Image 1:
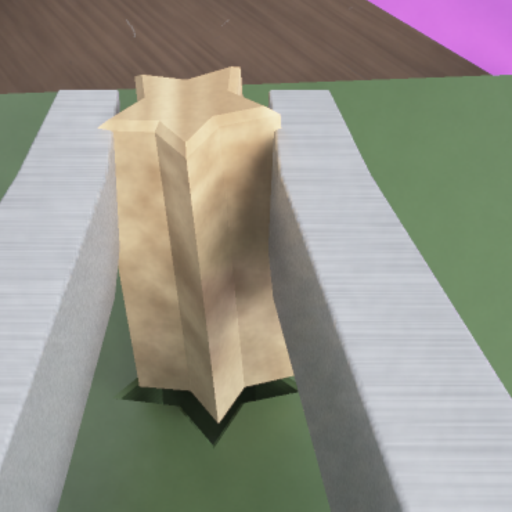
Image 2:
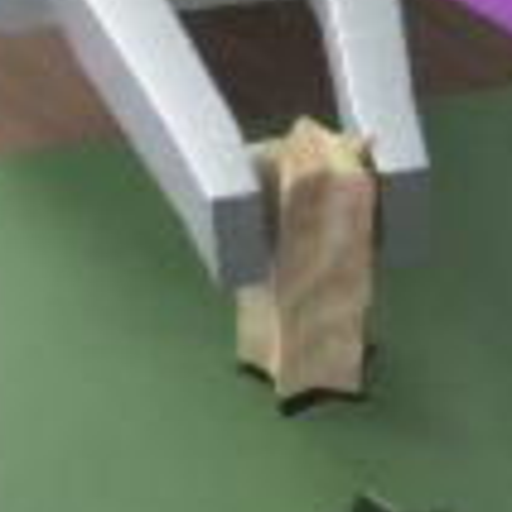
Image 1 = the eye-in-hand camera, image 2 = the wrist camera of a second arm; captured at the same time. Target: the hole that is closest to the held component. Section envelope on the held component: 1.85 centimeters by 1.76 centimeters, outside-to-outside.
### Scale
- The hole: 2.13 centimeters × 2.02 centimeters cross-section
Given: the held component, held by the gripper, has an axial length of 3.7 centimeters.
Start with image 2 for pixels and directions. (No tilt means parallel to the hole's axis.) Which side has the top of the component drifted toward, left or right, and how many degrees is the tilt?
Right, 4°

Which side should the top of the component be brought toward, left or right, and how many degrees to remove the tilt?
Left, 4°

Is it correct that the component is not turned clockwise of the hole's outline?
No

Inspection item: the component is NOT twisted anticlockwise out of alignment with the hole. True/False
True

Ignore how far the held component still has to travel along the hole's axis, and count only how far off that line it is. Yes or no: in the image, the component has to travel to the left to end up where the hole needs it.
No

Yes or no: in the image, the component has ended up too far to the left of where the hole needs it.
Yes

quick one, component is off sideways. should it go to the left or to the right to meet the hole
to the right
